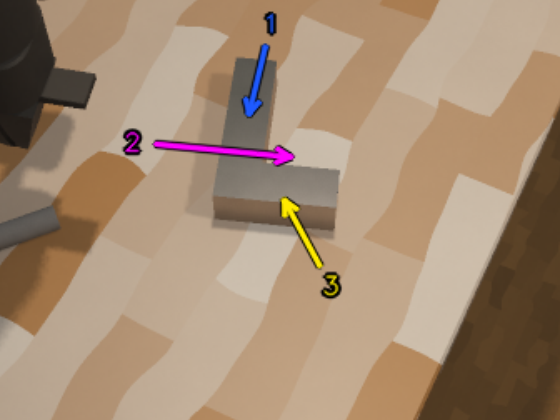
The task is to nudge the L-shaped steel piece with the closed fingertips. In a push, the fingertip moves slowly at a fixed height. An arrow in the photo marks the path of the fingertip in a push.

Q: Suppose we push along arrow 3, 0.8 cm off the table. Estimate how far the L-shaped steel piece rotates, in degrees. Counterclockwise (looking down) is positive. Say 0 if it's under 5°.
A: 0
